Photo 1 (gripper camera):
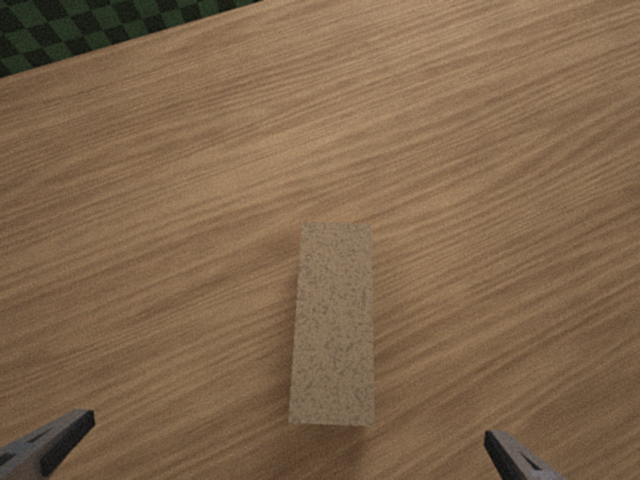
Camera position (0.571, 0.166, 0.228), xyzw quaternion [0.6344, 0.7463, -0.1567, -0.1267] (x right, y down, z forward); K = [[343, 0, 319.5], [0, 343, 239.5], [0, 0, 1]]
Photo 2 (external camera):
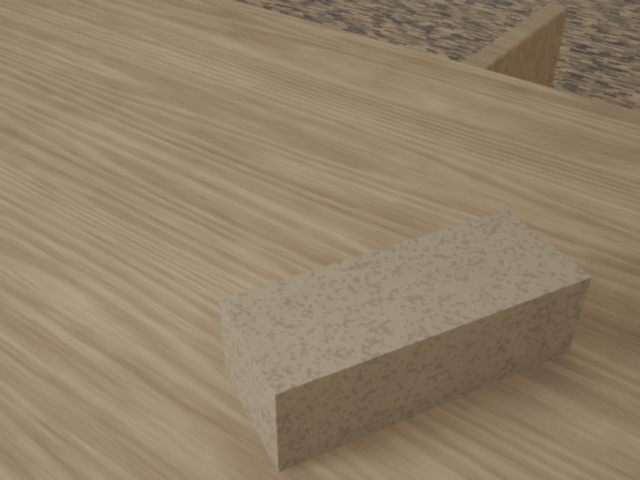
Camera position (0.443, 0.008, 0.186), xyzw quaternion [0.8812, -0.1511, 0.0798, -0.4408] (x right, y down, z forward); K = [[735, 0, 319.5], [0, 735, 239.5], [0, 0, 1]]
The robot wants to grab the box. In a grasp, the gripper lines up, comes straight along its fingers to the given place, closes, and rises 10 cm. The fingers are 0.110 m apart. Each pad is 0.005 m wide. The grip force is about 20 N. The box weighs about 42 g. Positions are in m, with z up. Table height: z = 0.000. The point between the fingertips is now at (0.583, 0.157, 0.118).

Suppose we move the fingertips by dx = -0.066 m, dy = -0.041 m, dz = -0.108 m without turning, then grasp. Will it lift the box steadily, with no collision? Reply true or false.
false

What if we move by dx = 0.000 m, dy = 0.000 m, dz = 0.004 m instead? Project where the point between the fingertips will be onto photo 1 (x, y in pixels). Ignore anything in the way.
(285, 428)

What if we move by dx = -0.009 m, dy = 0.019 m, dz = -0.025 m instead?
(350, 402)

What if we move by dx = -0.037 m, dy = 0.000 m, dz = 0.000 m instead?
(309, 300)
